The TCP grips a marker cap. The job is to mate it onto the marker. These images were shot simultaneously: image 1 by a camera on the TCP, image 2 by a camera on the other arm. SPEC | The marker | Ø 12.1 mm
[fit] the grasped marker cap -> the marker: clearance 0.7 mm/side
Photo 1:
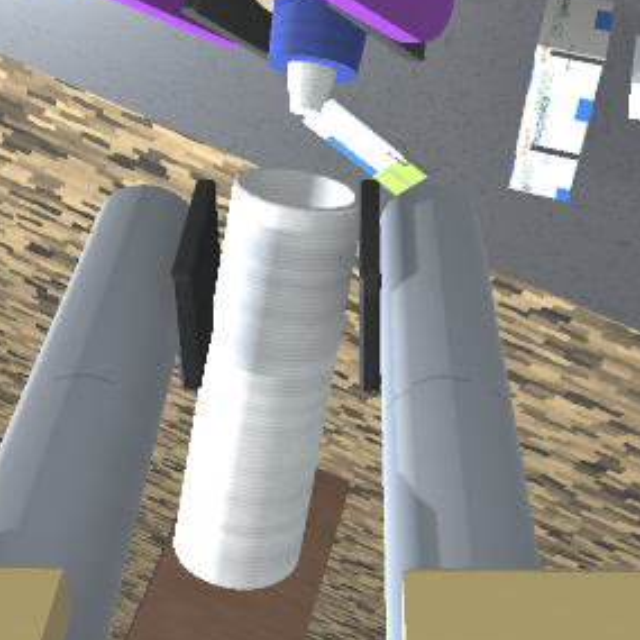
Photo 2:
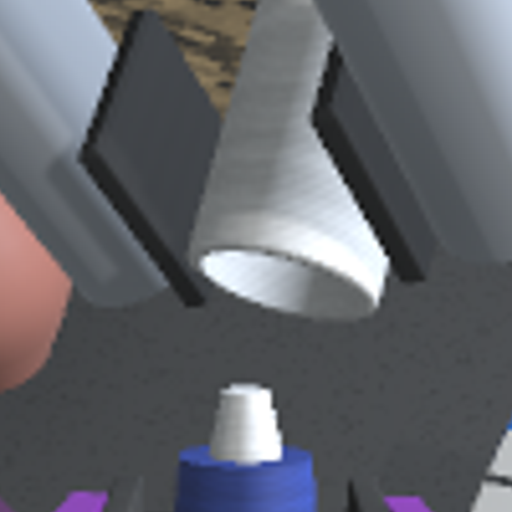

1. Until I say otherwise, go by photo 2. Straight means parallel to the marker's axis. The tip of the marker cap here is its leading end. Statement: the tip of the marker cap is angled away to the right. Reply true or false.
false

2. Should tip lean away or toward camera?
away

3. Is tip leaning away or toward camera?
toward

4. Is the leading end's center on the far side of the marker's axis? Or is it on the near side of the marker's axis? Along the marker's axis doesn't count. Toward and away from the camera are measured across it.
far side

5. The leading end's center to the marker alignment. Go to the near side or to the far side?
near side
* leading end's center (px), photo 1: [300, 187]
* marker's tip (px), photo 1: [305, 112]
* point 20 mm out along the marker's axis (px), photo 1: [276, 283]
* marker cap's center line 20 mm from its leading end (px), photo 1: [273, 339]
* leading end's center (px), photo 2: [280, 284]
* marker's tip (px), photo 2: [246, 390]
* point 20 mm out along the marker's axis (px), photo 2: [248, 133]
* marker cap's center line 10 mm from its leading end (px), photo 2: [311, 173]
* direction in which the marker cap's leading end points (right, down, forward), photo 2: [-0.26, 0.96, -0.13]
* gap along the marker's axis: 7.9 mm
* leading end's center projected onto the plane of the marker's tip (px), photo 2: [279, 380]
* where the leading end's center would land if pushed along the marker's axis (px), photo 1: [311, 124]
